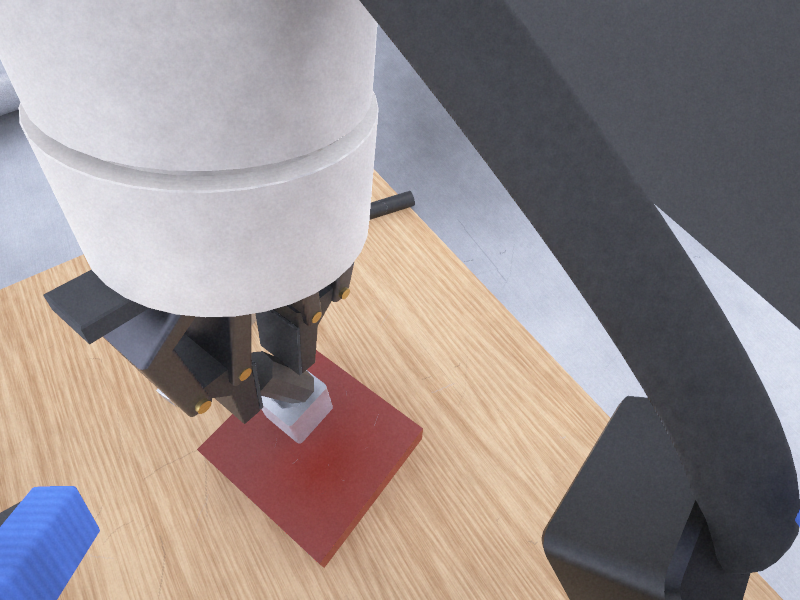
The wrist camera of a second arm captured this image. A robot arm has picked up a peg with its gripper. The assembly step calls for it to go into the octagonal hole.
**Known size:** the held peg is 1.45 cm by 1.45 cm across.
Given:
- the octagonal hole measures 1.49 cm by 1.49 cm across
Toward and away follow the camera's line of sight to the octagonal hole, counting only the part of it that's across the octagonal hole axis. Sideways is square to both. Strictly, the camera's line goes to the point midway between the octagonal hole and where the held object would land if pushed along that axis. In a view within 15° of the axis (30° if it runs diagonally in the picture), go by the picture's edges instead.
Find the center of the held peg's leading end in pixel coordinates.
(298, 386)

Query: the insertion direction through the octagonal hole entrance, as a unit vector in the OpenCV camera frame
[0.00, 0.56, 0.83]

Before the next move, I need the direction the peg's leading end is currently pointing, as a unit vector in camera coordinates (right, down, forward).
[0.21, 0.30, 0.93]

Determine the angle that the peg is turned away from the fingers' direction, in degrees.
31

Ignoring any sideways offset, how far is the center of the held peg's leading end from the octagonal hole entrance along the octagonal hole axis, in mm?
2.7 mm

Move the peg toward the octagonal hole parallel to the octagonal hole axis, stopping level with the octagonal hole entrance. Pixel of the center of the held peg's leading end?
(299, 388)

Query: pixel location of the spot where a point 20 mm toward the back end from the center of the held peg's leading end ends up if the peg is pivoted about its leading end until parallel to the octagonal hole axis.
(289, 365)

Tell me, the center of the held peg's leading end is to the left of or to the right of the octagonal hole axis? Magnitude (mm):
4.1 mm right

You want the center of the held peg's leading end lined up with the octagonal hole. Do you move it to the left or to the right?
Left

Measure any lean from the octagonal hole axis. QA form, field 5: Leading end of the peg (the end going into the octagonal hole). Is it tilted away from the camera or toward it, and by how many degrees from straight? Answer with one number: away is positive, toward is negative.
8°

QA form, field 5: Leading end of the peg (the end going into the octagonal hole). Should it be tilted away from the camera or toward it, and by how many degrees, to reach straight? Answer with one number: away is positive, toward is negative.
-8°

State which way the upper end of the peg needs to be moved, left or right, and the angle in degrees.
Right, 19 degrees
